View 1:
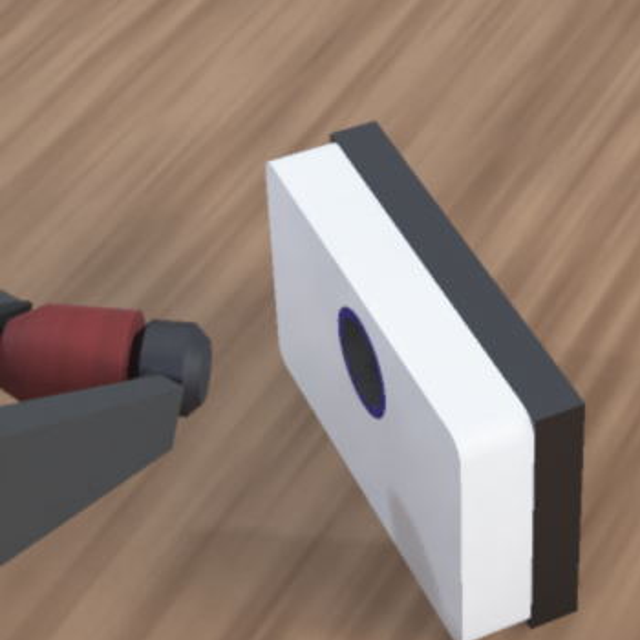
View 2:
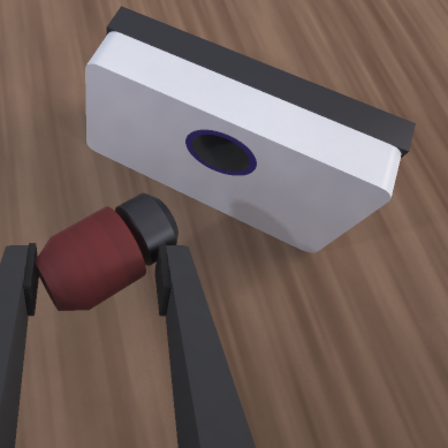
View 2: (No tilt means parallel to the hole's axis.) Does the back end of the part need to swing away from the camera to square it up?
Yes

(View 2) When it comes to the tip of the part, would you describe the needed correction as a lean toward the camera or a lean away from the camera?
Toward

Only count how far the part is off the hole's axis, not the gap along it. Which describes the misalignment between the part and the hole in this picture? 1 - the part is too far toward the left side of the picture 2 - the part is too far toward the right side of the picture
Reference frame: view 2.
1

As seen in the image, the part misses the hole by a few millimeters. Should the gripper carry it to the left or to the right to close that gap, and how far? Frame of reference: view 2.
To the right, 6.9 mm

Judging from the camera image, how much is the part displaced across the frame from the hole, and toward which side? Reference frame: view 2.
6.9 mm toward the left

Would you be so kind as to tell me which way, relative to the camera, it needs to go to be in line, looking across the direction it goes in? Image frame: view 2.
Away from the camera

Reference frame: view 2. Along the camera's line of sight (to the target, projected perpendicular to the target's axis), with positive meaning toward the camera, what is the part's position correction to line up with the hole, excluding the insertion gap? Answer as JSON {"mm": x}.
{"mm": -4.6}

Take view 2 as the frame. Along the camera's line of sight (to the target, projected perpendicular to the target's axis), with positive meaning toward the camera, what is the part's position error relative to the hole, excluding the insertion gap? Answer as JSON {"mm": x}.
{"mm": 4.6}

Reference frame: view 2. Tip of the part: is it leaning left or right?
Right.

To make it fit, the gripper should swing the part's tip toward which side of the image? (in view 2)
Left
